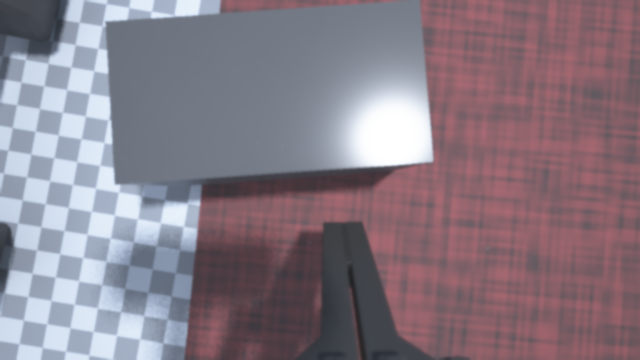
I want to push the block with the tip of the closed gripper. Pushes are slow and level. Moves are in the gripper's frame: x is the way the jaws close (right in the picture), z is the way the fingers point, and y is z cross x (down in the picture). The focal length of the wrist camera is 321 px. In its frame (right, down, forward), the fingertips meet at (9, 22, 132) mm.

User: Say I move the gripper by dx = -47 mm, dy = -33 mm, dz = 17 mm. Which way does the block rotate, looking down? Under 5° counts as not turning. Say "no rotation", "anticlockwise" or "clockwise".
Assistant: clockwise

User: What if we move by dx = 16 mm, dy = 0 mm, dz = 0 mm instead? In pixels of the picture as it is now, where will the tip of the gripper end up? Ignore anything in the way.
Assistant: (381, 232)

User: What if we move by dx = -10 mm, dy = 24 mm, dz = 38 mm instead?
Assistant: (318, 229)

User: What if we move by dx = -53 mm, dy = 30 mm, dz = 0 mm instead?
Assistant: (222, 291)

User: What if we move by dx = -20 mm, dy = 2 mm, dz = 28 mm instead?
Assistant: (297, 204)

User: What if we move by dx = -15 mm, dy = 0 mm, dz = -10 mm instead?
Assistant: (304, 248)

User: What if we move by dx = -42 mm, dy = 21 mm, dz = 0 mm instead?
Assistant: (244, 274)

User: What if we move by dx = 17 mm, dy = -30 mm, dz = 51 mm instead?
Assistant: (369, 126)
